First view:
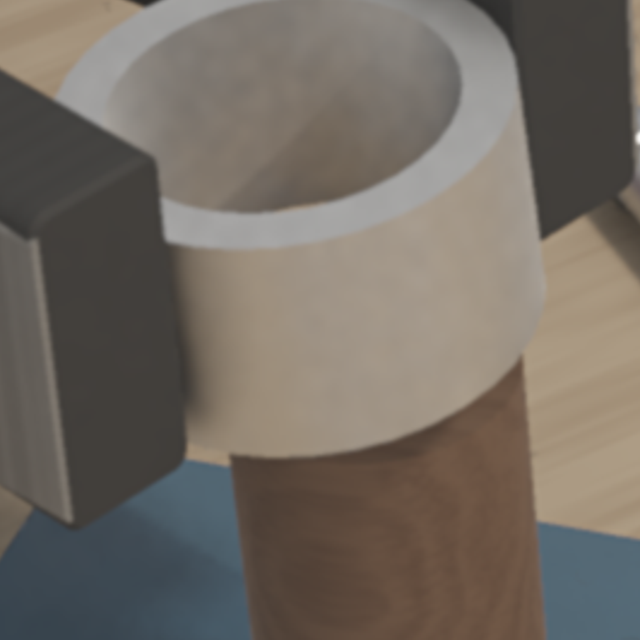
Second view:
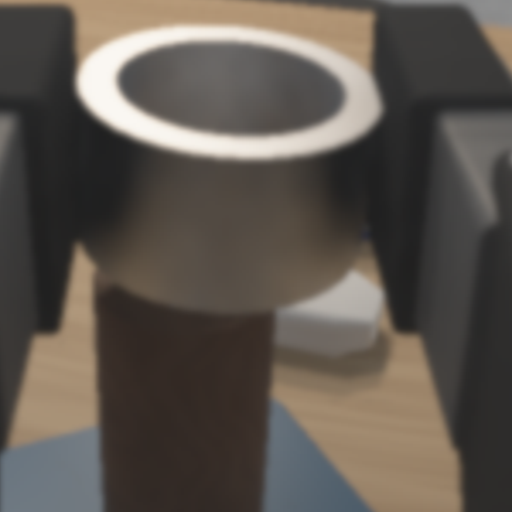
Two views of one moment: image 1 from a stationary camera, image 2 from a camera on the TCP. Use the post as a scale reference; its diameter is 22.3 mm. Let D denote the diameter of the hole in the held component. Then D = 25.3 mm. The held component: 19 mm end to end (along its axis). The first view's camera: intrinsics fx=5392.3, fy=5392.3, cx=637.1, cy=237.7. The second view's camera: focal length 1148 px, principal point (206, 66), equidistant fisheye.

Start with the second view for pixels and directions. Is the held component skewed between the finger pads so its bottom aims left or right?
left
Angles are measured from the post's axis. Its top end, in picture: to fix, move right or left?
left
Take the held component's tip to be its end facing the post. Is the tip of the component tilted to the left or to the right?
The tip is tilted to the left.
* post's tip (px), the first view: (371, 368)
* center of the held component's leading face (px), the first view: (318, 310)
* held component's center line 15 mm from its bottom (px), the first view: (289, 145)
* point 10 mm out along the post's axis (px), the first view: (360, 258)
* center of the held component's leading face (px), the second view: (218, 231)
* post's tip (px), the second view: (185, 278)
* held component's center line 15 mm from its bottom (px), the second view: (228, 115)
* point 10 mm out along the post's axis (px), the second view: (186, 206)
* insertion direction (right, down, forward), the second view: [-0.02, 0.92, 0.39]
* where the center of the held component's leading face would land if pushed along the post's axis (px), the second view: (217, 282)
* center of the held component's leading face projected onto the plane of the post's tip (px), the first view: (327, 389)
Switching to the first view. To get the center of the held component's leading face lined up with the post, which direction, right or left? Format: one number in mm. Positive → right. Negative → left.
+3
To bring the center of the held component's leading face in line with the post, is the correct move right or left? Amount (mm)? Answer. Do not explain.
right, 3 mm
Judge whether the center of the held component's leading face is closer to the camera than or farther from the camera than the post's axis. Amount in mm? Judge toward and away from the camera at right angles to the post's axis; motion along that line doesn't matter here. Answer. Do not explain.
closer, 2 mm
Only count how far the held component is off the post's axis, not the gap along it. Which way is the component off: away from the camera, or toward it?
toward
